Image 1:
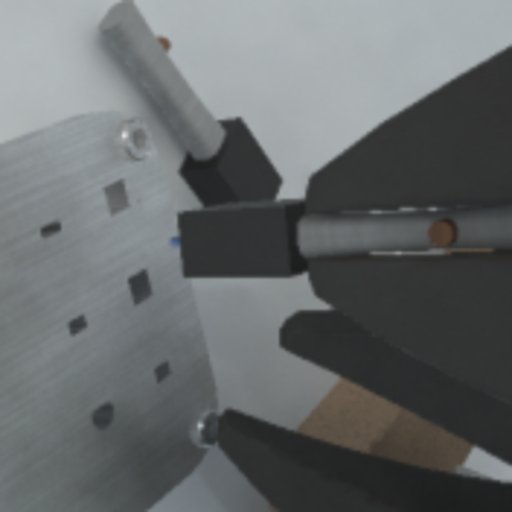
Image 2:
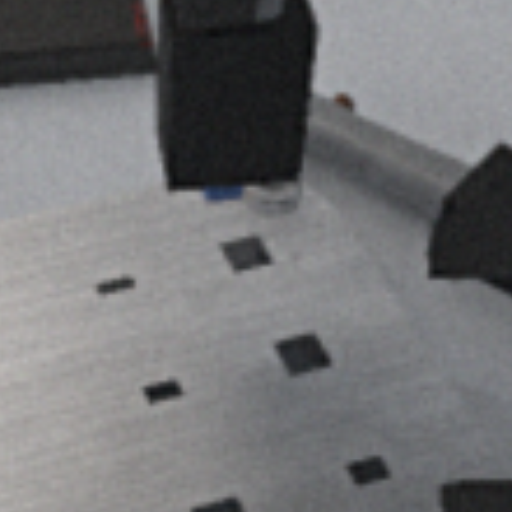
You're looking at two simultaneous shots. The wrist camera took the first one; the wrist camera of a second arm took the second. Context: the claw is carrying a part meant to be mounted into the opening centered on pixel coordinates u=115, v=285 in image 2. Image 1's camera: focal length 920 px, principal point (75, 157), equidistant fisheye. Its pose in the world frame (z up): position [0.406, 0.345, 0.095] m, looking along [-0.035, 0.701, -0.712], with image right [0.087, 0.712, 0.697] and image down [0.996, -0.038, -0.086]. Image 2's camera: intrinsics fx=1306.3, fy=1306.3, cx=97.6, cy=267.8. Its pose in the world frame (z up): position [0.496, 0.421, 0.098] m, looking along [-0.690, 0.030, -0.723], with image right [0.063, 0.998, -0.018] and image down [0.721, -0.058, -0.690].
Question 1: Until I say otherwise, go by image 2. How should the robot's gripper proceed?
Turn the part 13° anticlockwise, as seen from its rear end. Move the part 10 mm to the left and 2 mm away from the viewer. Then push it straight in.

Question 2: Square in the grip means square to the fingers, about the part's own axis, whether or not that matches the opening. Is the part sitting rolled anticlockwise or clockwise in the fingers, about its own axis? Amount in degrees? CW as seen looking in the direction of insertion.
Can't tell exactly from this view: probably between 21° clockwise and 9° anticlockwise. I'd look again from closer, or from another side.

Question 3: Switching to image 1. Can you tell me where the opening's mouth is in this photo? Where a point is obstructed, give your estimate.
(50, 229)

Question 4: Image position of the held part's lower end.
(178, 240)

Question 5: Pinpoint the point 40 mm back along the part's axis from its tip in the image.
(475, 227)

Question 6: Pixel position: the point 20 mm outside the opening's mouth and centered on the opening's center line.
(168, 224)

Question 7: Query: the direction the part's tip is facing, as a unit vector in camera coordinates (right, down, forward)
[-0.70, 0.09, 0.71]

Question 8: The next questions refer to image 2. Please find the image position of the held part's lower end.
(223, 196)

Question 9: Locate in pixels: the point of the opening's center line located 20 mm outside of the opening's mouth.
(113, 124)

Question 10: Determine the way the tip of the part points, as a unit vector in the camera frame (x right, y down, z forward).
[0.02, 0.69, 0.72]

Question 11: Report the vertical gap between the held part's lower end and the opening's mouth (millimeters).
14 mm

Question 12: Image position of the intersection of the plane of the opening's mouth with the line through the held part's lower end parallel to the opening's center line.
(216, 301)

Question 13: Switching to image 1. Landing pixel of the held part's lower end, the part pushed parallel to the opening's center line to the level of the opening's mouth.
(102, 243)

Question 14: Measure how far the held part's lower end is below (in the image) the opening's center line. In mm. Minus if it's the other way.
2

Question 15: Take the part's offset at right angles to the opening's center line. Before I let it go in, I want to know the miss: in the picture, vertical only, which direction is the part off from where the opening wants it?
Down
